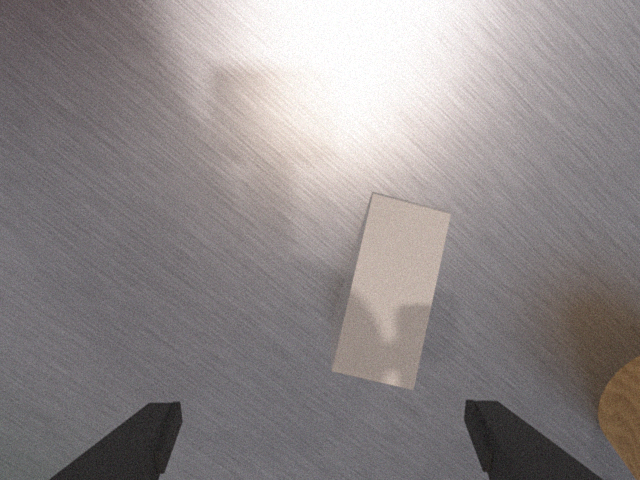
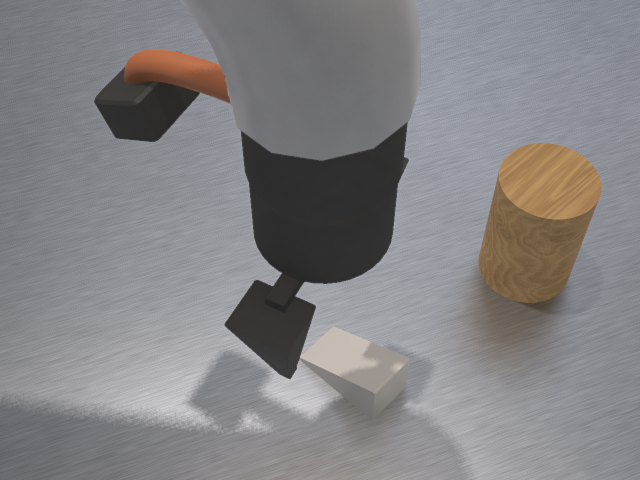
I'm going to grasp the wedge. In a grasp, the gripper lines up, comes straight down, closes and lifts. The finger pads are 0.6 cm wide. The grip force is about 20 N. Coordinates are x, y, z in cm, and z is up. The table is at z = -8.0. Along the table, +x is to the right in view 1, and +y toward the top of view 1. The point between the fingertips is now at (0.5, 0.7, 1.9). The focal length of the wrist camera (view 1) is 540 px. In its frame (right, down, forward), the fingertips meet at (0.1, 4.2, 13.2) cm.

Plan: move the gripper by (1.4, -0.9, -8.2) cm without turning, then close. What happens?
It's held firmly, and lifts cleanly.

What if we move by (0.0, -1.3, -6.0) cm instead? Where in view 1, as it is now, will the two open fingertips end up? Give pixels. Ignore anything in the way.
(225, 331) and (419, 330)

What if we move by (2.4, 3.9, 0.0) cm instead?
(273, 265) and (588, 263)

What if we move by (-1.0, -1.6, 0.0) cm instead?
(149, 462) and (419, 460)

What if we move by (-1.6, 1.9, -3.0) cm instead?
(143, 286) and (387, 284)

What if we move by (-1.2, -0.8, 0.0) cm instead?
(136, 438) and (412, 436)

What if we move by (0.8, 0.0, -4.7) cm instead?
(241, 316) and (453, 315)
